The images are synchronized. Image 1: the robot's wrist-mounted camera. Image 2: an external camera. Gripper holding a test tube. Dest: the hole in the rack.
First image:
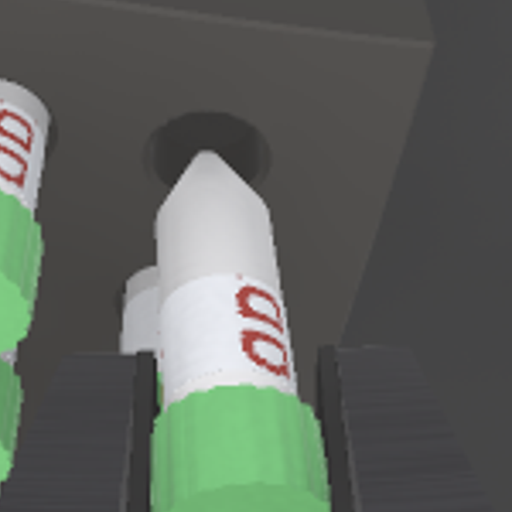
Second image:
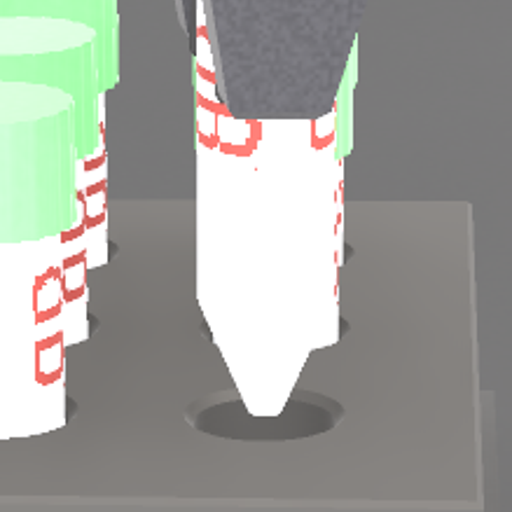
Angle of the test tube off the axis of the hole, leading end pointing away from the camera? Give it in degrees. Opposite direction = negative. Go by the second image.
3
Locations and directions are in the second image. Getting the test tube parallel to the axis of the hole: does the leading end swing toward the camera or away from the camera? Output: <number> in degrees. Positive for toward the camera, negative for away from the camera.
3
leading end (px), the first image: x=206, y=161
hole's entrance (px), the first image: x=206, y=160
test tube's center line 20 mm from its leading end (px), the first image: x=224, y=340
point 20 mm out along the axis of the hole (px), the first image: x=206, y=339
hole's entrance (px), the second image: x=264, y=413
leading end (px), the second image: x=264, y=410
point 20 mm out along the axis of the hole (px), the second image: x=262, y=111
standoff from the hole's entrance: 0.2 mm
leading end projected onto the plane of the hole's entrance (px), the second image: x=265, y=413
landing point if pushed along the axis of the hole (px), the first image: x=206, y=159
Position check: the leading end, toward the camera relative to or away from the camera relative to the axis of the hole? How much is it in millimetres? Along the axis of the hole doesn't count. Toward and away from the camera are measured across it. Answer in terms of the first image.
0.0 mm
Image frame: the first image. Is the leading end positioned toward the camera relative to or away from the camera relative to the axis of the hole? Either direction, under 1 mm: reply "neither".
neither
